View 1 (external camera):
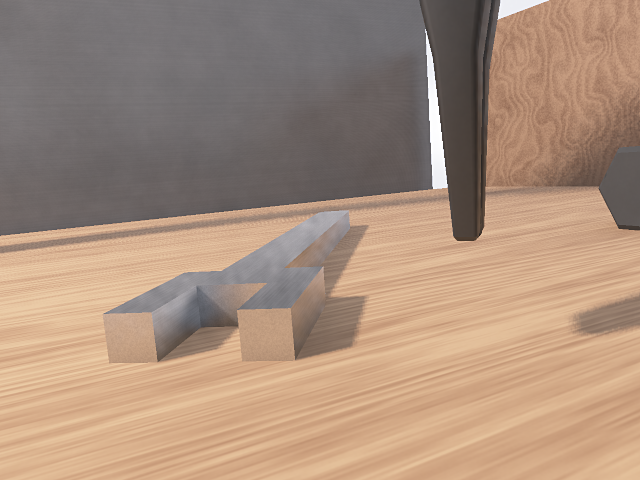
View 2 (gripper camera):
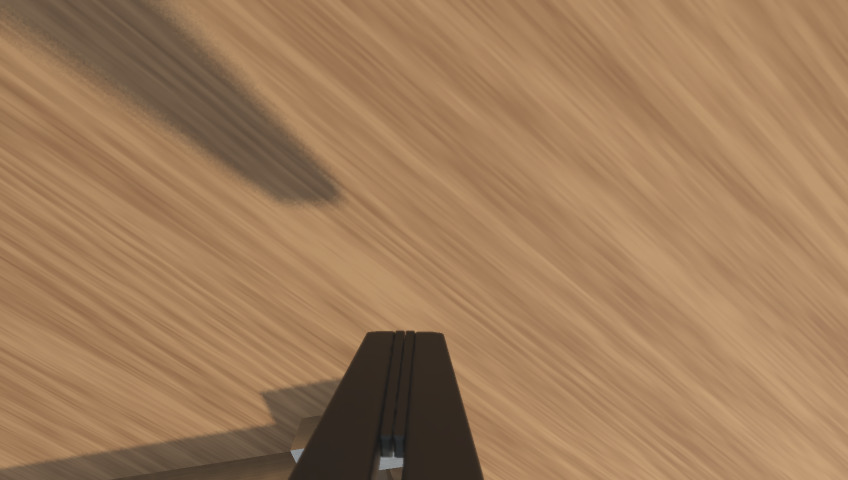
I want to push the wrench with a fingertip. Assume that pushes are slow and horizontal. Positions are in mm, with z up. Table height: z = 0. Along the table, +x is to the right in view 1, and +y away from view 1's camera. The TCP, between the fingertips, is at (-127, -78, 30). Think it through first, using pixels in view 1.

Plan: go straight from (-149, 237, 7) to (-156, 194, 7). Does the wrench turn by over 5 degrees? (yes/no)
Center of mass: (295, 253)
Path: (339, 216) to (332, 222)
Looking along the push, its line passes 1 mm left of the center of mass.
That leaves almost no lever to turn it.
Answer: no
